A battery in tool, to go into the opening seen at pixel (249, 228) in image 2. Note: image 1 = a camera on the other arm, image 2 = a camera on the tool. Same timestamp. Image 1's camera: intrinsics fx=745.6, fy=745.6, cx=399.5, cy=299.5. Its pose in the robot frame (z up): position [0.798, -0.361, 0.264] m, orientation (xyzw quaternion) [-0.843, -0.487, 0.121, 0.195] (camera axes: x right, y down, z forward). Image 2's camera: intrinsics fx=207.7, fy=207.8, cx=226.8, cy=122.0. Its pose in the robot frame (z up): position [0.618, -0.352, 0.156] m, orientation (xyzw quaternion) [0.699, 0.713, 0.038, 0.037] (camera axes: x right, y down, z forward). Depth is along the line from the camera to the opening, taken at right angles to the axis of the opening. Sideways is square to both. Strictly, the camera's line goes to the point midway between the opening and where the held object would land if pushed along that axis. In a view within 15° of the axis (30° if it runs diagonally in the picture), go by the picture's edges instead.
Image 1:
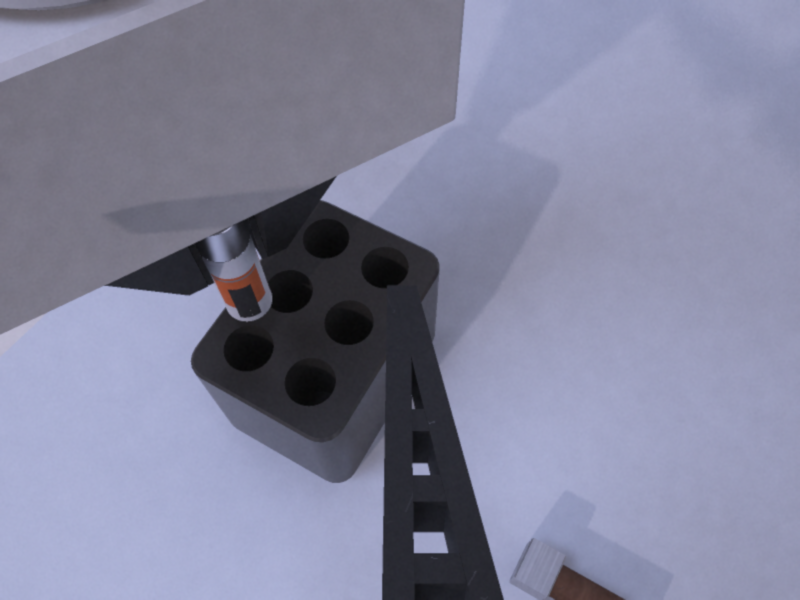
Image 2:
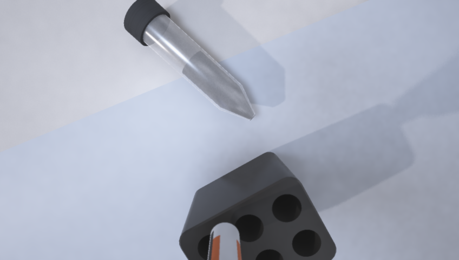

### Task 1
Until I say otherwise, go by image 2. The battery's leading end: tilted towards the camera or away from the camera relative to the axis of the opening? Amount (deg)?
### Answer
0°
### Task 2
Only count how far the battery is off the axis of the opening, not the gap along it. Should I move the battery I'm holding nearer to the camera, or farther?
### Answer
I should move it farther.
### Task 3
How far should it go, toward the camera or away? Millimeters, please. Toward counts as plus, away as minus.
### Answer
-1 mm
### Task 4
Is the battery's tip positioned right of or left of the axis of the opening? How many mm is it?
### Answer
13 mm left
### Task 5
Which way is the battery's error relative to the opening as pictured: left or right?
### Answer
Left
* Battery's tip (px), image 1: (249, 300)
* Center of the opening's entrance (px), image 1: (288, 291)
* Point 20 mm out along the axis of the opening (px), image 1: (278, 260)
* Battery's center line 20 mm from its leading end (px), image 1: (235, 269)
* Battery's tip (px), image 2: (224, 235)
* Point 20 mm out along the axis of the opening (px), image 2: (253, 256)
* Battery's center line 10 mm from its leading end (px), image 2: (224, 250)
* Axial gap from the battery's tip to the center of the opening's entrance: 6 mm
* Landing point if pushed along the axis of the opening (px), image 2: (225, 228)
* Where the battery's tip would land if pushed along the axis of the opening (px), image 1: (252, 309)
